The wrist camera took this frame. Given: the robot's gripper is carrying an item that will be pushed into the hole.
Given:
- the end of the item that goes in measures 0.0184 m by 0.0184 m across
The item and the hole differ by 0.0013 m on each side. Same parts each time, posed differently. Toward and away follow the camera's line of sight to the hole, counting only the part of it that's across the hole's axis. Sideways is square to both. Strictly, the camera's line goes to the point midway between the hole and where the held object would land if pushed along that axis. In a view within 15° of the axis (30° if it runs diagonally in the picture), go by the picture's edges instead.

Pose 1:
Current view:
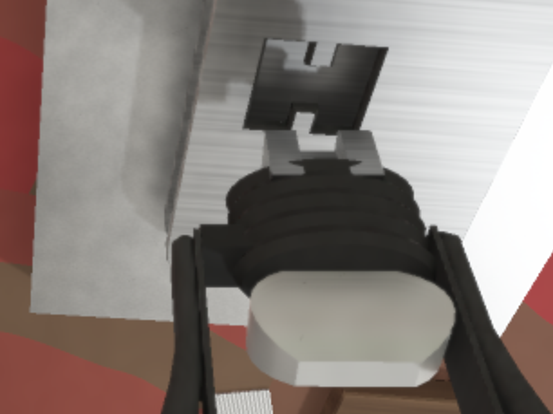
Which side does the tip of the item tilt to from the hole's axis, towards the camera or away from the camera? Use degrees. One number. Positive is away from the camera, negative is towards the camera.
2
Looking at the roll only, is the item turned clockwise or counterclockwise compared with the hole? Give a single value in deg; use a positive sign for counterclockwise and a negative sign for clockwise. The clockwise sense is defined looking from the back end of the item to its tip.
7
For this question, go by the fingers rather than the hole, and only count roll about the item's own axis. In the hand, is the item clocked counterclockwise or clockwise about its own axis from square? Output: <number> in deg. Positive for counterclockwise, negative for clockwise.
0

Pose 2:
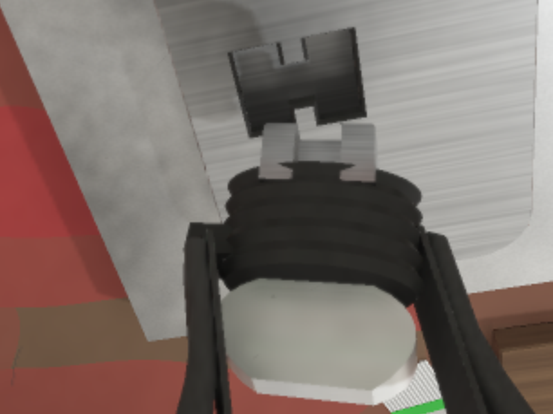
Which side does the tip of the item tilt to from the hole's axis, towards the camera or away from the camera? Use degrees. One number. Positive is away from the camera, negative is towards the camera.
-8
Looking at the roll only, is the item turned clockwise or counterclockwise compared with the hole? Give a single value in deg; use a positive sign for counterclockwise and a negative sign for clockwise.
-1
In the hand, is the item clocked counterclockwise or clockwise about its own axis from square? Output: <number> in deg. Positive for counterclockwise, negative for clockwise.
14

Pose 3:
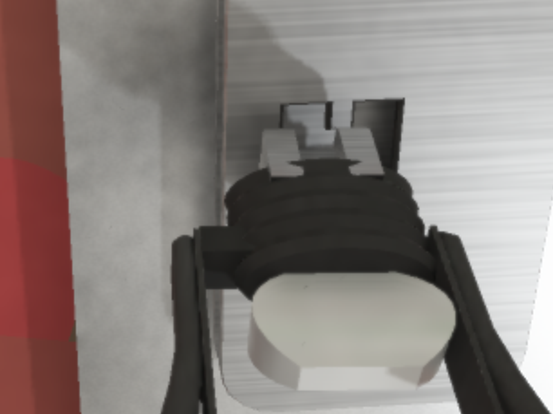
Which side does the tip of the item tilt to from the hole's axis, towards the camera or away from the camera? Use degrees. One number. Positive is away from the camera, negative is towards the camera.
-13
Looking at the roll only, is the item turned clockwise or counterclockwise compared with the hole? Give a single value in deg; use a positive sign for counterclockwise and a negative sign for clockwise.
0
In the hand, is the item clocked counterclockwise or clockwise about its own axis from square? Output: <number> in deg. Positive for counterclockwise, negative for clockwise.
0

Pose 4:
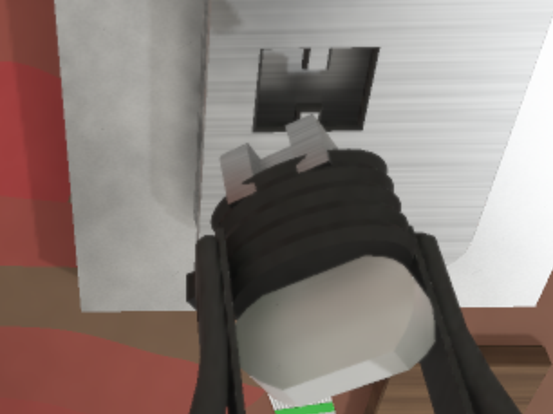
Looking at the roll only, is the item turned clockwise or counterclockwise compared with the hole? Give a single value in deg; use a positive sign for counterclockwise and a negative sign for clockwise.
31
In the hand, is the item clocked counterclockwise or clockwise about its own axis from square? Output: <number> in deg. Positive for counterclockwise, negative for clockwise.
31

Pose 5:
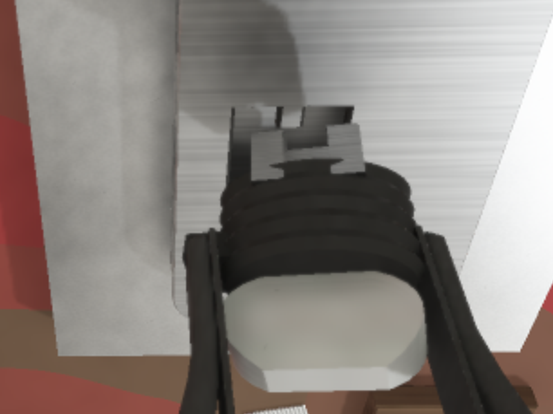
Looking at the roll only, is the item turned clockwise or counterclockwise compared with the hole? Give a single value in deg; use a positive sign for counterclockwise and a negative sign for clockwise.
13
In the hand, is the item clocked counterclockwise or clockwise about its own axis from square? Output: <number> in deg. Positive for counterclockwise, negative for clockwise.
13

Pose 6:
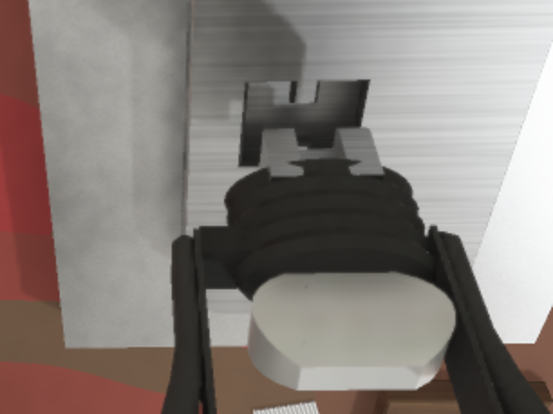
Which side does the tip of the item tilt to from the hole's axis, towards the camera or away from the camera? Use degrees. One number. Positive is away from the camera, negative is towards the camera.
0
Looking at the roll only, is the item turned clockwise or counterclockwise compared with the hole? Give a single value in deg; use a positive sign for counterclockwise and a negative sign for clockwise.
0
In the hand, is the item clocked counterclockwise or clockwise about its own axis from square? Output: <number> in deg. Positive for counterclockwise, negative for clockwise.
0

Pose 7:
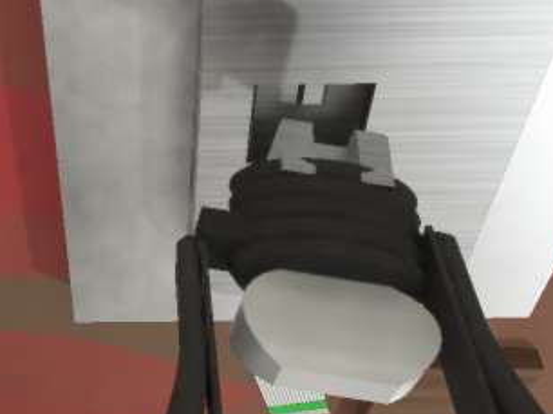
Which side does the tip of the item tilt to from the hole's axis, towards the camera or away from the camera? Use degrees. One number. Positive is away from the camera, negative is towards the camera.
0
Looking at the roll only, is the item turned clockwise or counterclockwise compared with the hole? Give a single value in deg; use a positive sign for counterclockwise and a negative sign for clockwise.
-8
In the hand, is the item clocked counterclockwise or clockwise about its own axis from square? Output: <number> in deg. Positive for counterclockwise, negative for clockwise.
-8

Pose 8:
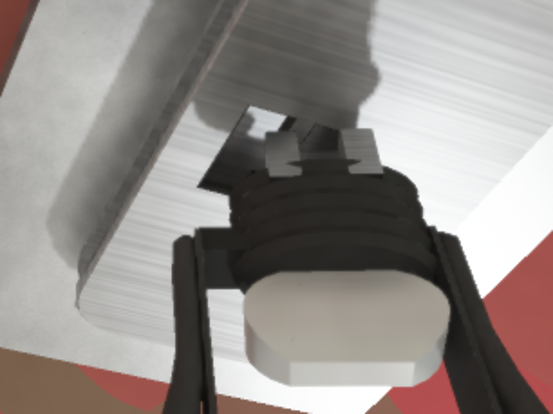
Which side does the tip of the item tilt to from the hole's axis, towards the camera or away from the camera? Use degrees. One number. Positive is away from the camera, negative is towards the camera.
2
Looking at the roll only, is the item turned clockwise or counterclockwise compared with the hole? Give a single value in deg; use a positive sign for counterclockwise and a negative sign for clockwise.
27
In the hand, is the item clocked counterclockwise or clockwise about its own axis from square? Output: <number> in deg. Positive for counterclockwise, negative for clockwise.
5
